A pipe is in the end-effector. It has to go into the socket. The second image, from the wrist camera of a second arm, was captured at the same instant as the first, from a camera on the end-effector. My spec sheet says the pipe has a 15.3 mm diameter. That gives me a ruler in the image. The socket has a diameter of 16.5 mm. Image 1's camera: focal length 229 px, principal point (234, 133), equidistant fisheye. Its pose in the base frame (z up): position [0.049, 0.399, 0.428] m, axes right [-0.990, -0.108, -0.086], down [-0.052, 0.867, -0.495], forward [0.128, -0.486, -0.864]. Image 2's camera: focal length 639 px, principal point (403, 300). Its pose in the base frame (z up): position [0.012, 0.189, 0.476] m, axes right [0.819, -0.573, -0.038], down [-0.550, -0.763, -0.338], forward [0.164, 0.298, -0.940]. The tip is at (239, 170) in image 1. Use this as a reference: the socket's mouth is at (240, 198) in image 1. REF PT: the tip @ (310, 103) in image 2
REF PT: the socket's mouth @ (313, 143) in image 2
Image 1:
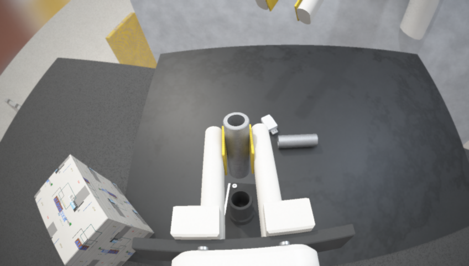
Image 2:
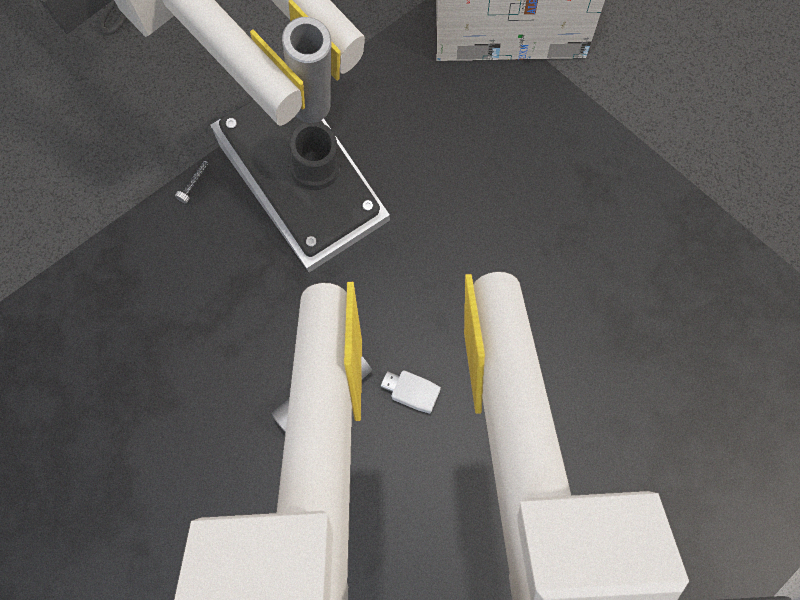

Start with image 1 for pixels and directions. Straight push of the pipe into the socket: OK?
Yes. It's lined up and straight, so push it straight in.

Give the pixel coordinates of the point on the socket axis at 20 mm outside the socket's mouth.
(239, 187)

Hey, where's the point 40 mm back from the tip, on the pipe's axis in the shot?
(236, 130)

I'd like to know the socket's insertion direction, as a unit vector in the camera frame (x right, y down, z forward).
[0.05, 0.71, 0.70]

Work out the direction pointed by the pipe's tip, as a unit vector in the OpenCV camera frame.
[0.05, 0.71, 0.70]

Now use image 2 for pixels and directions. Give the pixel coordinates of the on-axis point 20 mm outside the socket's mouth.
(312, 126)

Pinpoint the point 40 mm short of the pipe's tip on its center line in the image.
(307, 52)

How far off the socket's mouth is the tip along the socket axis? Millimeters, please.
44 mm

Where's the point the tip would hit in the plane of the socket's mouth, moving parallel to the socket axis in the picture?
(312, 144)

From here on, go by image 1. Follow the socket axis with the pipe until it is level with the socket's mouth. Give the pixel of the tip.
(240, 198)

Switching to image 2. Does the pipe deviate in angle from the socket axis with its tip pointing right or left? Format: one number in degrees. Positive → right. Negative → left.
0.0
